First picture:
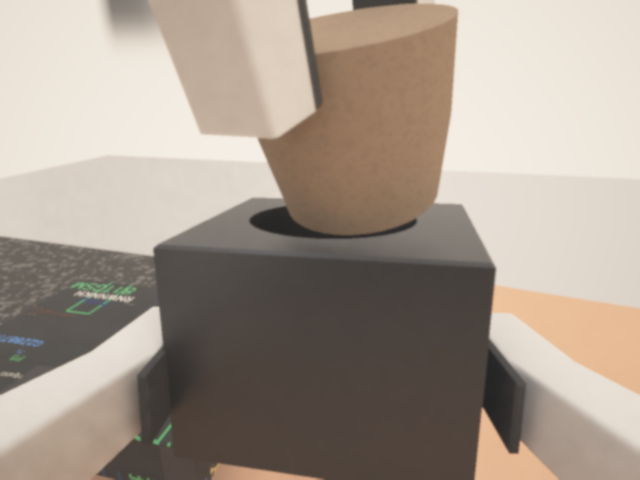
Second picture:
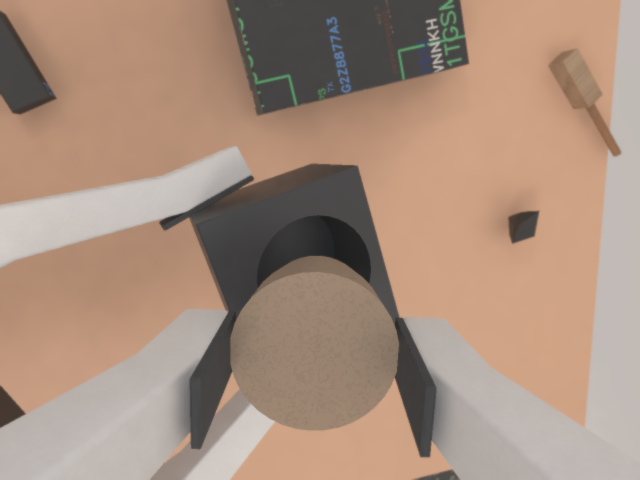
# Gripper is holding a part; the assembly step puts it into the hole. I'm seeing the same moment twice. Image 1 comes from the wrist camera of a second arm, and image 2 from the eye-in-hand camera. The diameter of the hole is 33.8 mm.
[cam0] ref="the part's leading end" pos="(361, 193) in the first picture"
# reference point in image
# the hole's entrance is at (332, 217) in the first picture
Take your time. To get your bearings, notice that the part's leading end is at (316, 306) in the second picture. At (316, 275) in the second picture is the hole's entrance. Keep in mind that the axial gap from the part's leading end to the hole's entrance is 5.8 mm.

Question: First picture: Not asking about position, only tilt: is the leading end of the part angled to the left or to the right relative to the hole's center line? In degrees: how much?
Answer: 8° right
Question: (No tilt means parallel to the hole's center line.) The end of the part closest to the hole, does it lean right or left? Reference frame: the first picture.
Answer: It leans right.
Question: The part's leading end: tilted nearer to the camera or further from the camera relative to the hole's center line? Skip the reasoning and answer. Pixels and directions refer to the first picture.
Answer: further
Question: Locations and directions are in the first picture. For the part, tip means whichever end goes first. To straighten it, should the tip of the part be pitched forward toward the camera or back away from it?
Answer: The tip should be pitched forward toward the camera.
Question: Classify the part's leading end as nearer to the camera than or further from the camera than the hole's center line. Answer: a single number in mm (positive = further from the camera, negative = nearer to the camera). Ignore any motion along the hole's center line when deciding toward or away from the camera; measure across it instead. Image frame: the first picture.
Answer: -5
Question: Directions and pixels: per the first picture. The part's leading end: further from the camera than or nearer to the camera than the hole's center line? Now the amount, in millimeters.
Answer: 5 mm nearer
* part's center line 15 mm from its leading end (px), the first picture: (351, 116)
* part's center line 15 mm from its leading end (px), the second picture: (315, 328)
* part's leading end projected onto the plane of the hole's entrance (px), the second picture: (309, 300)
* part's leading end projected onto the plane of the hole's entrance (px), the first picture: (360, 223)
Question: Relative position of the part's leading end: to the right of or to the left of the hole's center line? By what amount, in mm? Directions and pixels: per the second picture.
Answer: 2 mm left
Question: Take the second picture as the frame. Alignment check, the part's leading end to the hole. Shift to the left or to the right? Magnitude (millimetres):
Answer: 2 mm right
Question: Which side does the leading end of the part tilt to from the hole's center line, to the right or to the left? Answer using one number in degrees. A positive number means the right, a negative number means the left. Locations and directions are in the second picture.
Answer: 20
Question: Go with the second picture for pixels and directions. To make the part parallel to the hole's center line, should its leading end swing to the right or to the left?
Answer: left
